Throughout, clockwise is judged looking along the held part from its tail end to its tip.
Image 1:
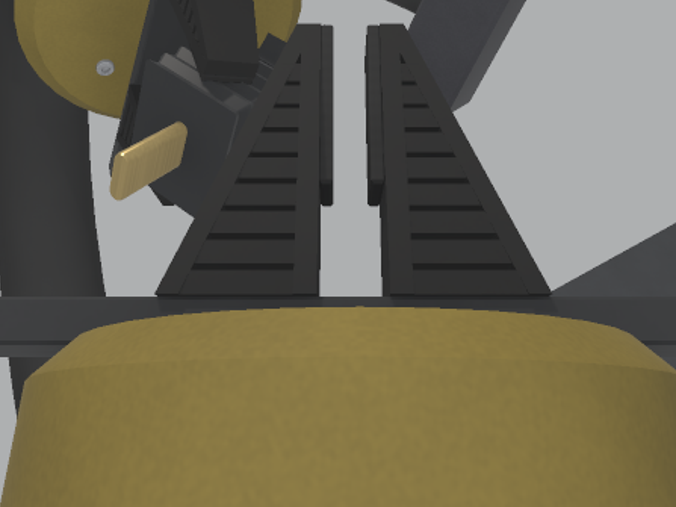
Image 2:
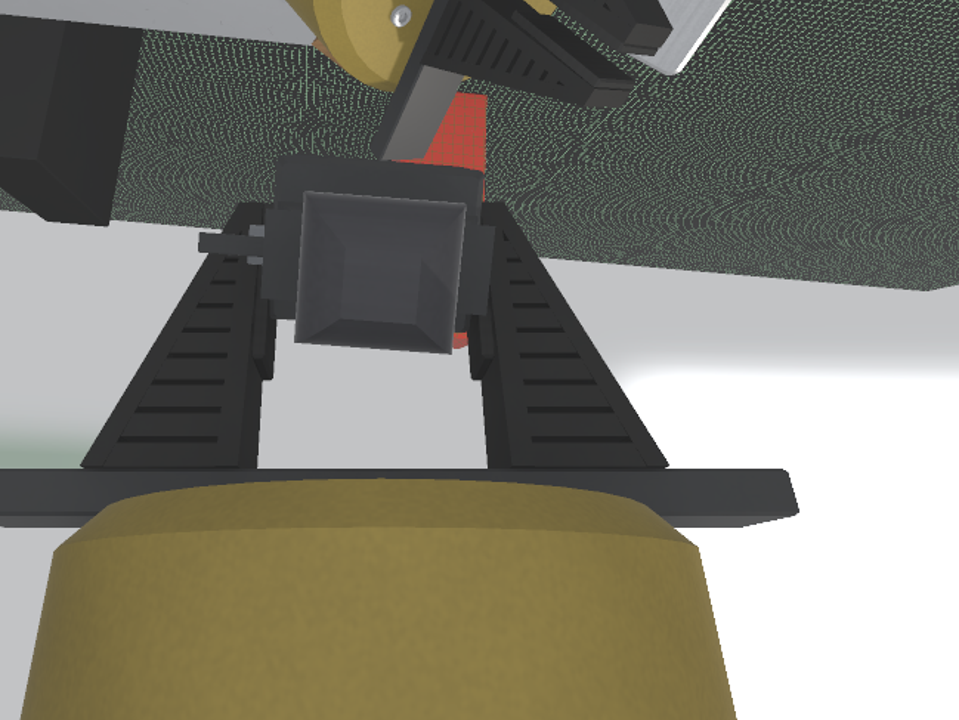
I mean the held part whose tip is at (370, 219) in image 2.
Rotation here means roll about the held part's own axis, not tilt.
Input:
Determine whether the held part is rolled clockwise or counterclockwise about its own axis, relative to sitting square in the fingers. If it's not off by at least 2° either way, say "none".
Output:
clockwise
